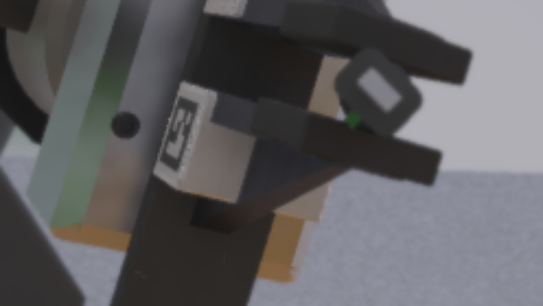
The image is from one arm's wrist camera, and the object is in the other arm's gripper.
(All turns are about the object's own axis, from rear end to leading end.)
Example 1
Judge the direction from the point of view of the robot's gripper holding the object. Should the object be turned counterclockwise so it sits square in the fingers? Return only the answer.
no
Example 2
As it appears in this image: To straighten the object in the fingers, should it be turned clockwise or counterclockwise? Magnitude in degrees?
counterclockwise, 28 degrees
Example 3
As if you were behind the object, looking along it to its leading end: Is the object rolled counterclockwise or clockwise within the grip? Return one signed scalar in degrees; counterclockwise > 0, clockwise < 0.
28
